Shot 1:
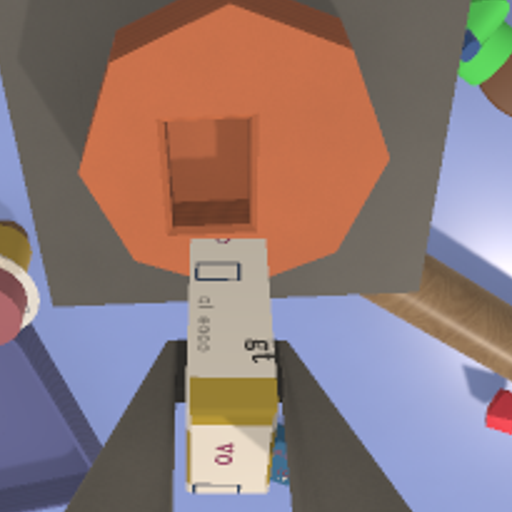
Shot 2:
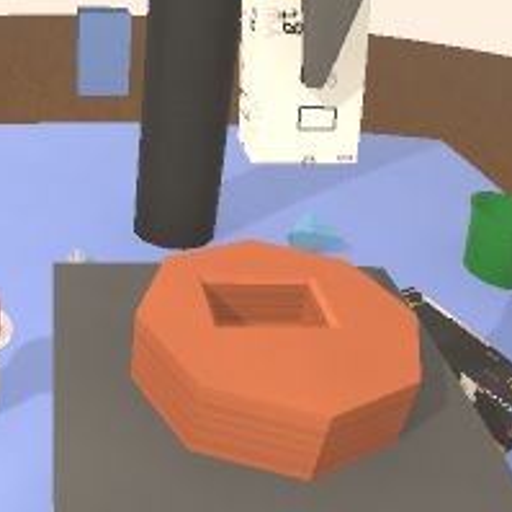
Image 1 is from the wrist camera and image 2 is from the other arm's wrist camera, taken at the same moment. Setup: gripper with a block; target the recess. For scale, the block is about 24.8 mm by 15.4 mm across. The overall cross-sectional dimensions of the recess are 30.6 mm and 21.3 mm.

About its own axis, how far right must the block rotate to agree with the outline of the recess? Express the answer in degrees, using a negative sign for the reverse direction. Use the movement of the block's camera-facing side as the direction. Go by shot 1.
-3.0

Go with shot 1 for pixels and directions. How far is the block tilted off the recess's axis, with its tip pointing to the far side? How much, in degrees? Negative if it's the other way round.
-4.5

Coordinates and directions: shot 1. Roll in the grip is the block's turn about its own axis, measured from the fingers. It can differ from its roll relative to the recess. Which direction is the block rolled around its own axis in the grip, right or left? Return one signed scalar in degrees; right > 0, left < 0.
0.0
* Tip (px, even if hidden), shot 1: [226, 281]
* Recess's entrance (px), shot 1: [209, 178]
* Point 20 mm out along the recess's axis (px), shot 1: [210, 220]
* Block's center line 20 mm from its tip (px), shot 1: [227, 347]
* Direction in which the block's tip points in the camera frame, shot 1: [0.02, -0.73, 0.68]
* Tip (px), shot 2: [295, 153]
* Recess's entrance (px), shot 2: [268, 300]
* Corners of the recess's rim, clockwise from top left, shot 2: [205, 278], [309, 279], [333, 323], [220, 323]
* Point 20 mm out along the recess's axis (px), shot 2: [281, 234]
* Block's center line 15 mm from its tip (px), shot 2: [300, 91]
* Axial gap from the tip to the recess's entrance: 43.2 mm
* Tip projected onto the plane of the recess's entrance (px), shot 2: [267, 306]
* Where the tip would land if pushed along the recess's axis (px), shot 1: [221, 181]
